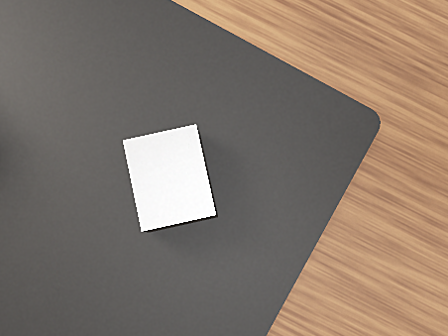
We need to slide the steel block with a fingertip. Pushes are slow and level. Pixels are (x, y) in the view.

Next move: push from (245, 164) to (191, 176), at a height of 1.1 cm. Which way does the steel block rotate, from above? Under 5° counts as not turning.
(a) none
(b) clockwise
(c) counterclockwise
a
